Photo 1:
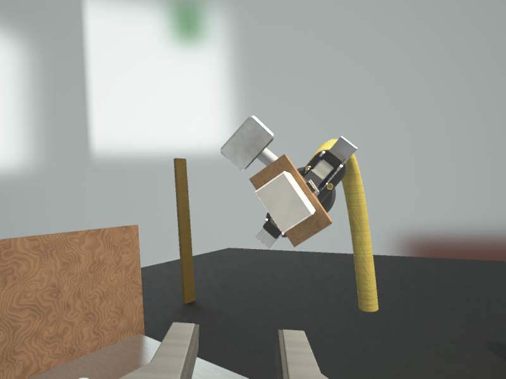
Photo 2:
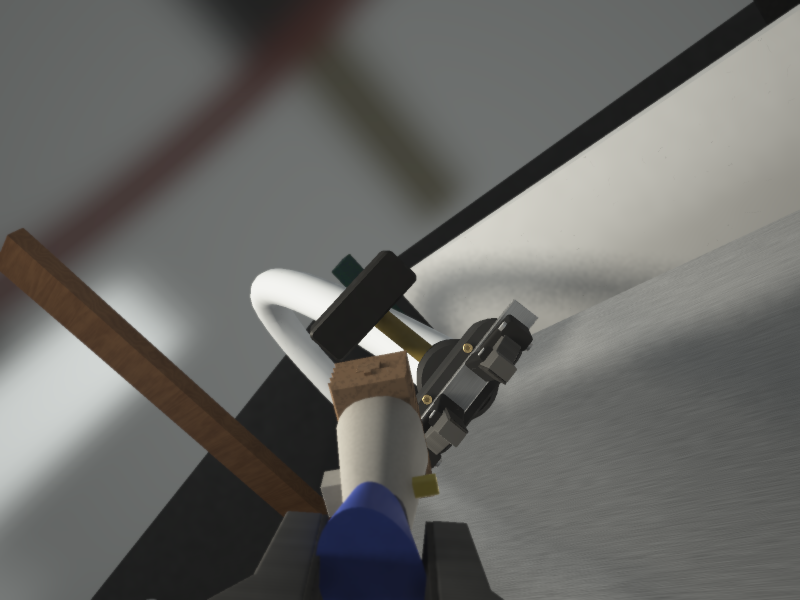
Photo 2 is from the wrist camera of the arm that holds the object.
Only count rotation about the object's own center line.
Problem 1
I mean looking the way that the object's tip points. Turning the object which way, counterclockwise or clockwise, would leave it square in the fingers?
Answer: Clockwise
